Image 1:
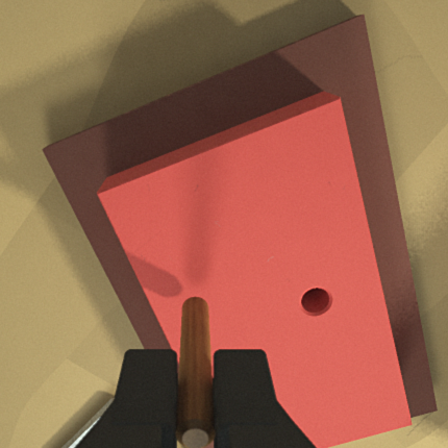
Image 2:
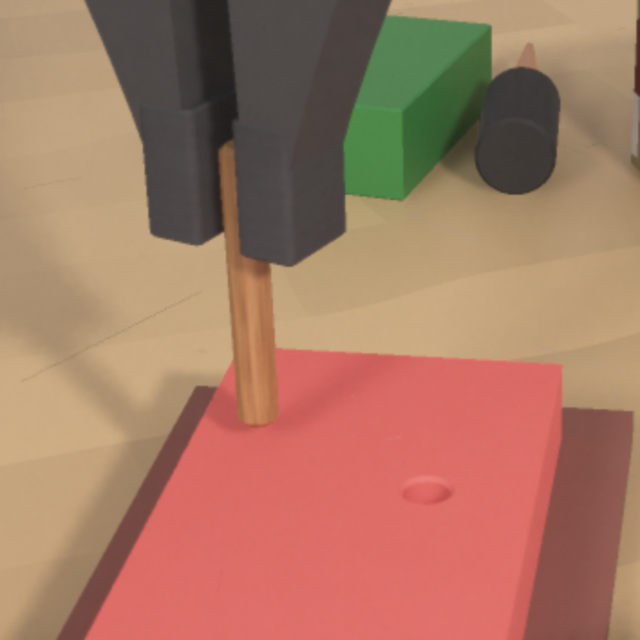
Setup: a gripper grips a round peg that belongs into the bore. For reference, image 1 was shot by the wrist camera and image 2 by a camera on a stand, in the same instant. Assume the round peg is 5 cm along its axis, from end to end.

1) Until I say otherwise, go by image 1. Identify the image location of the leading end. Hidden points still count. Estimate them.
(195, 306)

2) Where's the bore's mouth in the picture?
(315, 301)

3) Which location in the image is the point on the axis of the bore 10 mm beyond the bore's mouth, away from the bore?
(324, 319)

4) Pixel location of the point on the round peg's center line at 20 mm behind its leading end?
(195, 347)

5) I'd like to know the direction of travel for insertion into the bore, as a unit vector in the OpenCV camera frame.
[0.00, -0.48, 0.88]

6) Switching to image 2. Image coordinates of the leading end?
(258, 421)

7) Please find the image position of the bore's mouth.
(426, 490)

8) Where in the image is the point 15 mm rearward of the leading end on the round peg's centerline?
(253, 342)

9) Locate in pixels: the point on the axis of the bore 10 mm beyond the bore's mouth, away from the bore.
(425, 436)

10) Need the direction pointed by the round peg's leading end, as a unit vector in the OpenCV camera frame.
[0.01, 0.87, 0.50]

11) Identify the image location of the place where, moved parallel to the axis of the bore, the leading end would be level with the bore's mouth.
(260, 441)

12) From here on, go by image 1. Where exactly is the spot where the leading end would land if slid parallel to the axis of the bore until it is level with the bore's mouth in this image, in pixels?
(195, 299)

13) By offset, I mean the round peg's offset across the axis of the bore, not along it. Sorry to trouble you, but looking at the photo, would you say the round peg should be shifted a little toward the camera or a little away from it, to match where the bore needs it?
away

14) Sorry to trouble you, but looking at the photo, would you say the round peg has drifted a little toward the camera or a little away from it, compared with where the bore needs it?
toward

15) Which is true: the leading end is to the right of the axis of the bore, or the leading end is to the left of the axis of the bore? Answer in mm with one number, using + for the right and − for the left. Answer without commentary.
-31.8

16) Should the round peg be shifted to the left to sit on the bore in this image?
No

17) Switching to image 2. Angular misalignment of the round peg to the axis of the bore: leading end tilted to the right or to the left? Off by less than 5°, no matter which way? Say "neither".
neither
